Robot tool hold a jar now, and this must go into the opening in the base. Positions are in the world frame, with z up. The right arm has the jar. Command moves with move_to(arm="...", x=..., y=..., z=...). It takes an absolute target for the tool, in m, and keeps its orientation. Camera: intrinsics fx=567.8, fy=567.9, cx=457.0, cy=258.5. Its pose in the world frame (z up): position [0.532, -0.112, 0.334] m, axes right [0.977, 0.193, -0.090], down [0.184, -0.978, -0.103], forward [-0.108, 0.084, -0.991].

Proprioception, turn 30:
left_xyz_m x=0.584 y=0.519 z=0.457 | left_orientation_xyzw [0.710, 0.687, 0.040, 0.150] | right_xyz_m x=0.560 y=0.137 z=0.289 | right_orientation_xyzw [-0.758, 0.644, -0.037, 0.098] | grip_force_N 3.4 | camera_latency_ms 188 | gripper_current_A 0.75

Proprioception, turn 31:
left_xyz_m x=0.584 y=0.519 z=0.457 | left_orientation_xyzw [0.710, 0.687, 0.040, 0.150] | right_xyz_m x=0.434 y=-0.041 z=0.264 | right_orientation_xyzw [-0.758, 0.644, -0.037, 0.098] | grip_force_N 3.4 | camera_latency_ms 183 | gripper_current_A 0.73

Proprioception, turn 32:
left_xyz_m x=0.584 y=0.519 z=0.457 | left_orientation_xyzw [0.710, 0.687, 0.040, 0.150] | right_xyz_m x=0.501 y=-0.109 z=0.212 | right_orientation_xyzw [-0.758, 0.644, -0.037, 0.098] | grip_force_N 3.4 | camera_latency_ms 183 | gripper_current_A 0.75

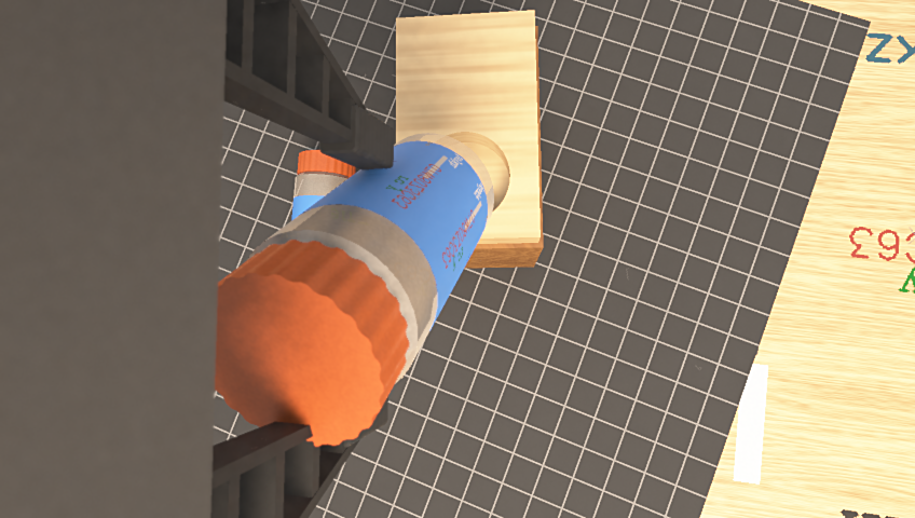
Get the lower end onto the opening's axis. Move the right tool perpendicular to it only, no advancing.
move_to(arm="right", x=0.499, y=-0.088, z=0.212)
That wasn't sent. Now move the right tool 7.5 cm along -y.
move_to(arm="right", x=0.501, y=-0.184, z=0.212)
